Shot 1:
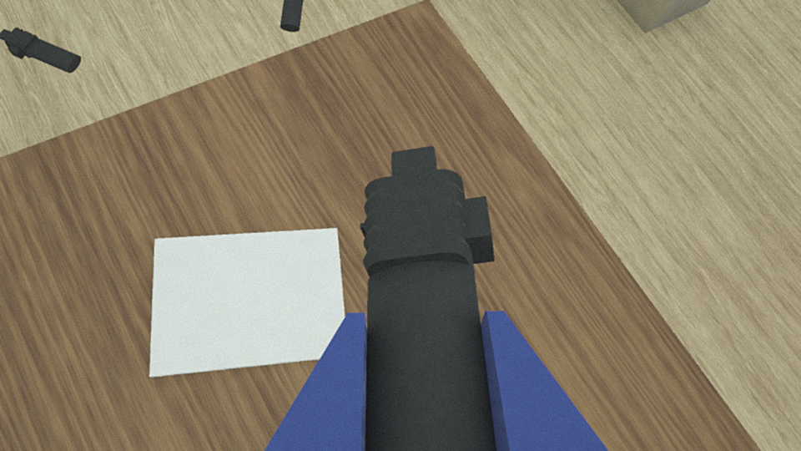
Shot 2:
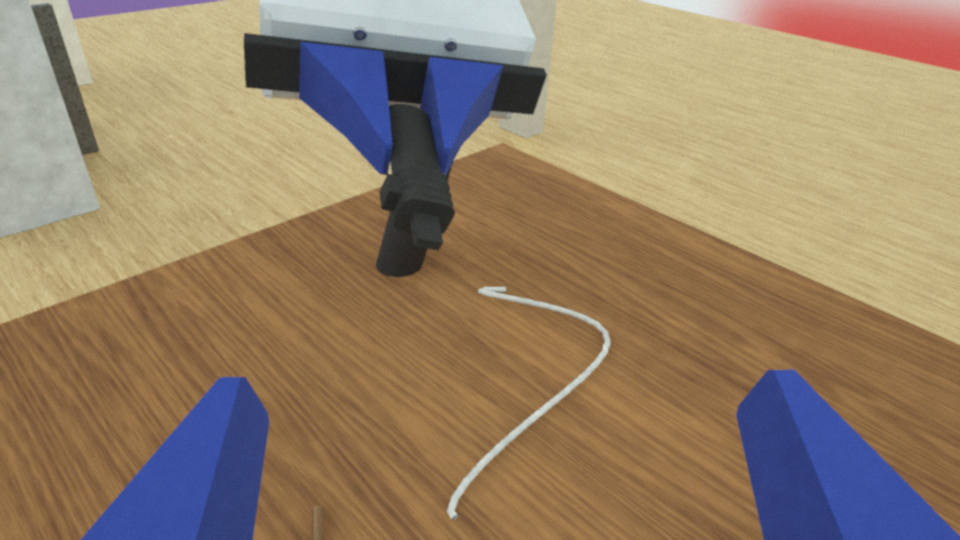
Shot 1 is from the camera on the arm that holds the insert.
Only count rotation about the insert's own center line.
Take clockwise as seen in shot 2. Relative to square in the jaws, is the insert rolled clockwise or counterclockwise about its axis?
clockwise
